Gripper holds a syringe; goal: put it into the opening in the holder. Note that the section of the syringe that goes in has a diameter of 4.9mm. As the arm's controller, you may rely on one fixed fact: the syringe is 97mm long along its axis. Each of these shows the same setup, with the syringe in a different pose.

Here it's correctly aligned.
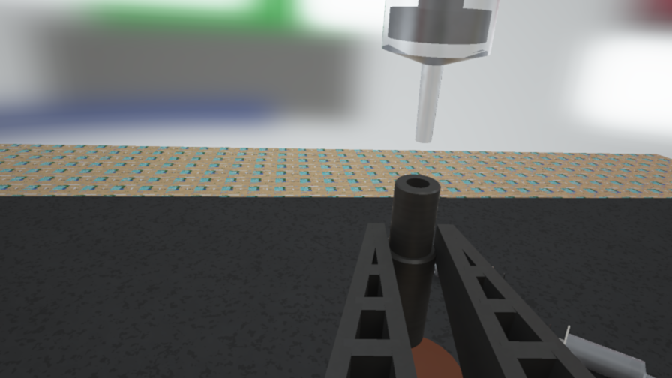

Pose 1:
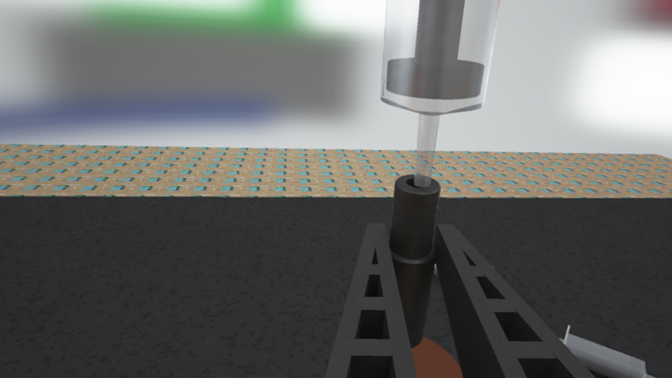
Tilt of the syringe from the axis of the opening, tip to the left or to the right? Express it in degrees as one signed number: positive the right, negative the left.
1.1
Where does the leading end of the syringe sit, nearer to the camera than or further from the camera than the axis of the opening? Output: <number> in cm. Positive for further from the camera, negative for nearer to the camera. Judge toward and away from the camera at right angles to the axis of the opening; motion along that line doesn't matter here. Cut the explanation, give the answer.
-0.1
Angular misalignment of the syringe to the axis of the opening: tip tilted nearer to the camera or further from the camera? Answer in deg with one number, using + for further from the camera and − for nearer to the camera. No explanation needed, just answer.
-1.9

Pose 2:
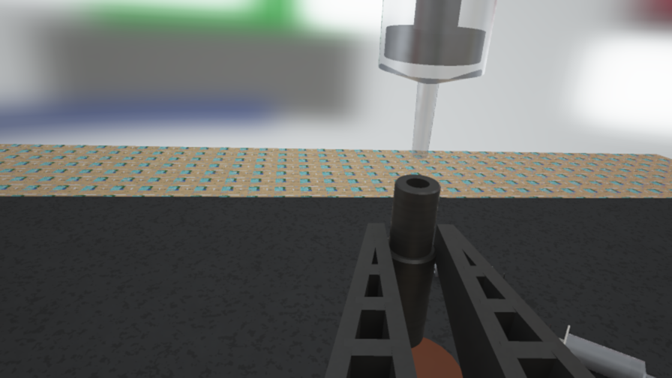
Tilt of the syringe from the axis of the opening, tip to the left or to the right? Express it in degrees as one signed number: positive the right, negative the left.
0.1
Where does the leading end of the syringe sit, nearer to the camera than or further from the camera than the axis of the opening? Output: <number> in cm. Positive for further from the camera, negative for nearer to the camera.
0.0
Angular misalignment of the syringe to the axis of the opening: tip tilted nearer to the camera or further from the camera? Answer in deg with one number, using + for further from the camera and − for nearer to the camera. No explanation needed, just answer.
0.3

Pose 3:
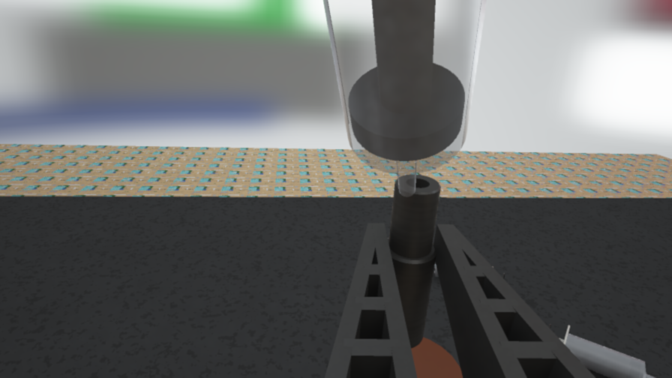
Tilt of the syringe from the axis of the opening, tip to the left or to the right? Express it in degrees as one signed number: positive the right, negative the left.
4.0
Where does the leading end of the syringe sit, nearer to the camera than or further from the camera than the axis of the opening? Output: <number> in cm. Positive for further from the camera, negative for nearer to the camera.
-0.7
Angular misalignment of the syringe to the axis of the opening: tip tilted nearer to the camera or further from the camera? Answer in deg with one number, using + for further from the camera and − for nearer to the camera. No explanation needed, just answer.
29.2

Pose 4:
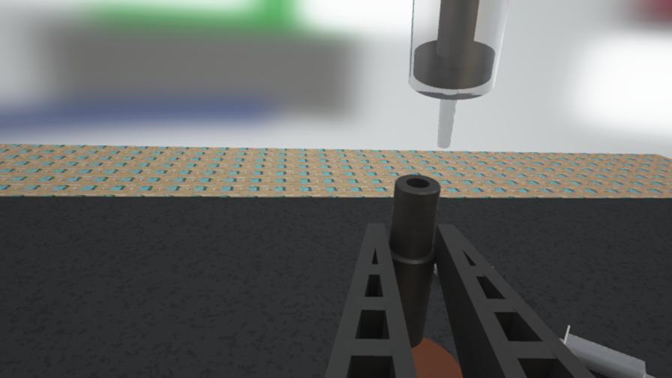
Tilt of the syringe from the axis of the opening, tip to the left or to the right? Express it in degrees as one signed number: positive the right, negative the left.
1.9
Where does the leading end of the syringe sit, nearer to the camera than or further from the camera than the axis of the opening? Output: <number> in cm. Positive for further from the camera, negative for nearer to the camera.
3.0
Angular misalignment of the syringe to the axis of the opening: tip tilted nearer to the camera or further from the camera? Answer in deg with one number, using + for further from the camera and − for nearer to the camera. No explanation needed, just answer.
13.1

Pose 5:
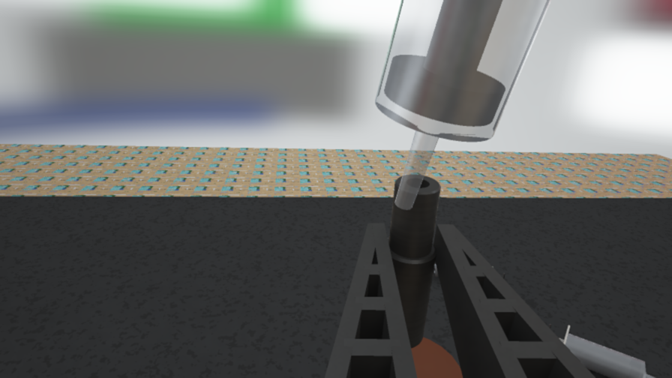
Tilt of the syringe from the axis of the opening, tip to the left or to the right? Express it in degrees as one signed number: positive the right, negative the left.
-10.6
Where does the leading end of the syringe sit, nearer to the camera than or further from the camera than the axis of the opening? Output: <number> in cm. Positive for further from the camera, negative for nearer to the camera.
-1.7
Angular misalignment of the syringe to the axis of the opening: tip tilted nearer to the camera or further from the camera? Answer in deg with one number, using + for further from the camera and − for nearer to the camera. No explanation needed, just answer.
2.7

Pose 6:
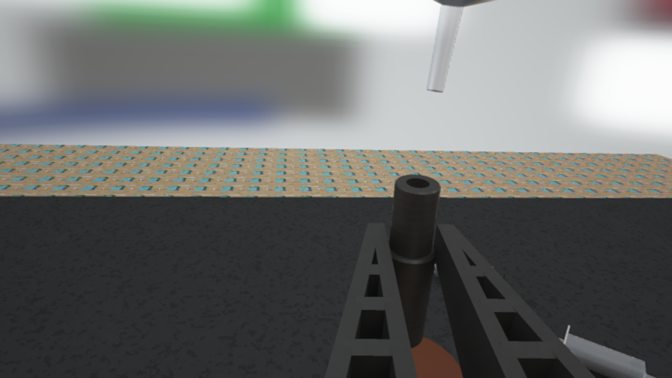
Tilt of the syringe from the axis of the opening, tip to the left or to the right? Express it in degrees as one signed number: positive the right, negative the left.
-4.1
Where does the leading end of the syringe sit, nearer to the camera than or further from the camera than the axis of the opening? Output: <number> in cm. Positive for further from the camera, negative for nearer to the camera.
0.1
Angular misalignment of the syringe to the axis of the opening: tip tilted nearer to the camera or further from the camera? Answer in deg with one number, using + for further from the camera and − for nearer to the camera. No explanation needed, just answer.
-5.0

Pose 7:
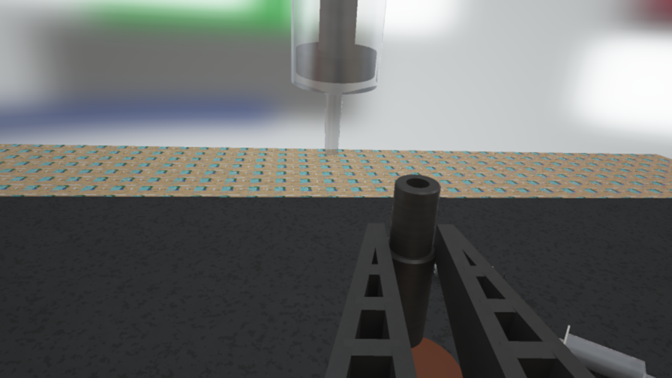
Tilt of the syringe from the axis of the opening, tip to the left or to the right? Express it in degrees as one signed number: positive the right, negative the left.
-1.7
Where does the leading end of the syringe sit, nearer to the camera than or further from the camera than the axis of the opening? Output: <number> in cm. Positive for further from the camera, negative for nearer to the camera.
1.7
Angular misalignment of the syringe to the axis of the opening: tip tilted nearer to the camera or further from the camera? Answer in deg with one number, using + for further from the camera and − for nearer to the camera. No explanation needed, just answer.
3.4
